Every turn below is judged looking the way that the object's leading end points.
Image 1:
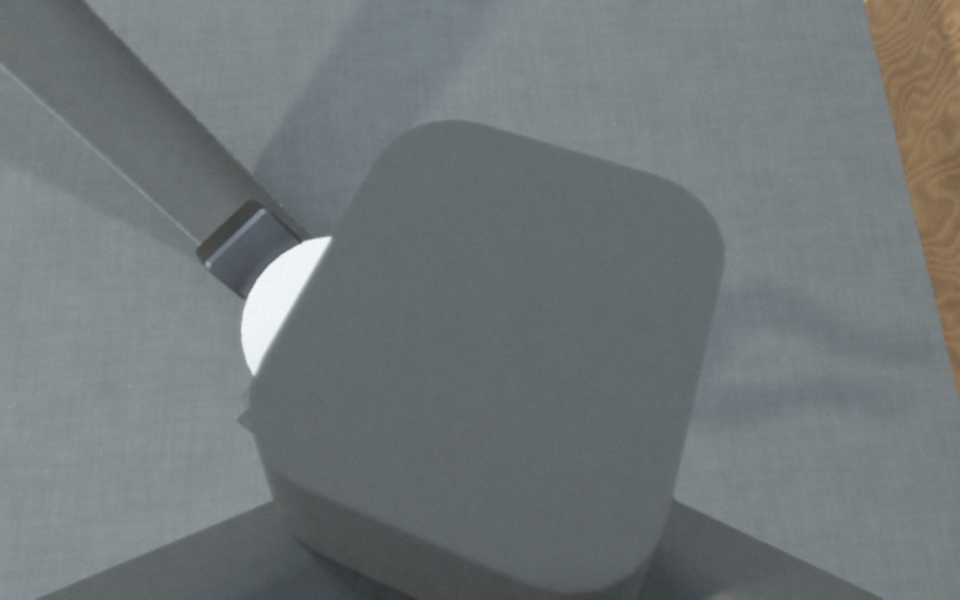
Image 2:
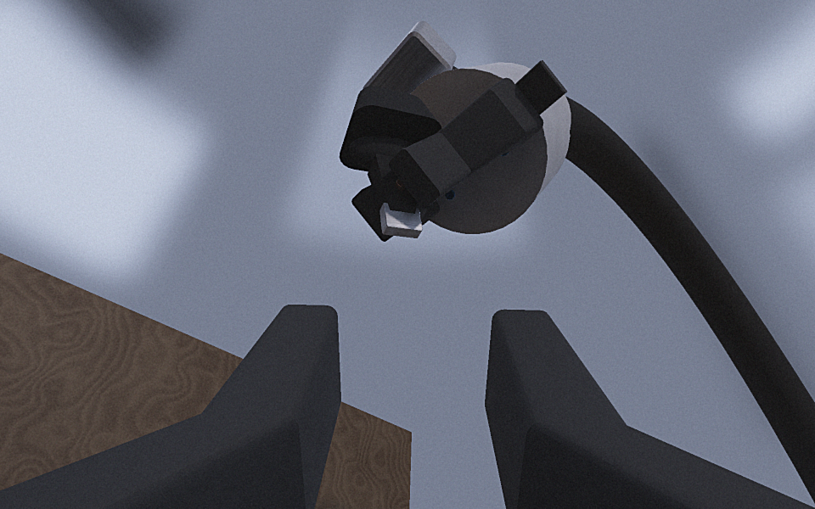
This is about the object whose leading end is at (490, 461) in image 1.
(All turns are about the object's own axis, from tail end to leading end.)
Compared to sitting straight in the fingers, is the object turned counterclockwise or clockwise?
clockwise
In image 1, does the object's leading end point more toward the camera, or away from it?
away
